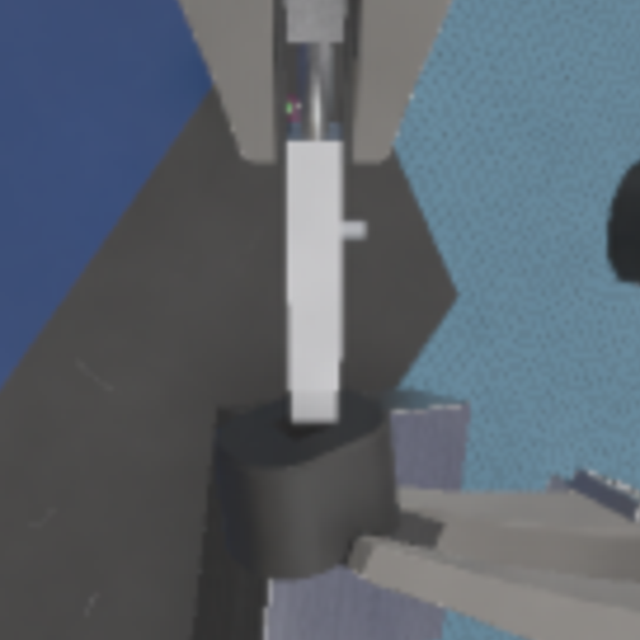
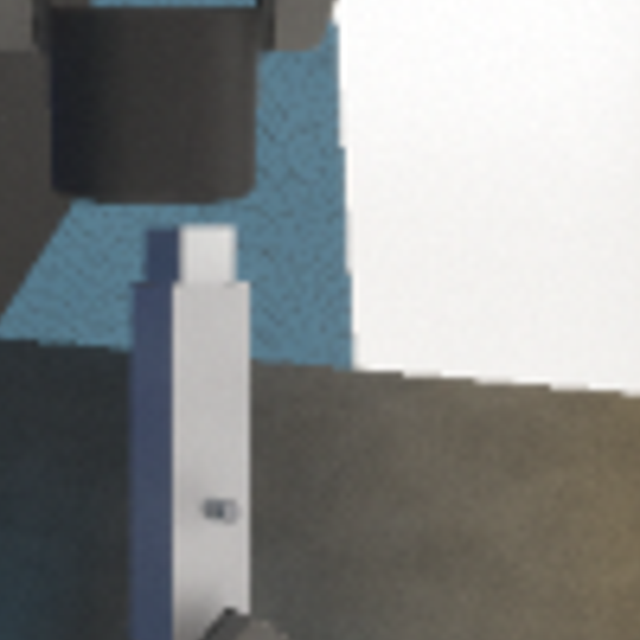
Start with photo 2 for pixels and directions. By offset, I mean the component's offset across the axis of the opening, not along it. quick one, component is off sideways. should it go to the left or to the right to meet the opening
to the left
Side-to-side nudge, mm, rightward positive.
-3.4 mm
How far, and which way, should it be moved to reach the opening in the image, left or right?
3.4 mm left
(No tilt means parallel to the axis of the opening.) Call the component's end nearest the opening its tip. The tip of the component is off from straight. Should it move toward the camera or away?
toward
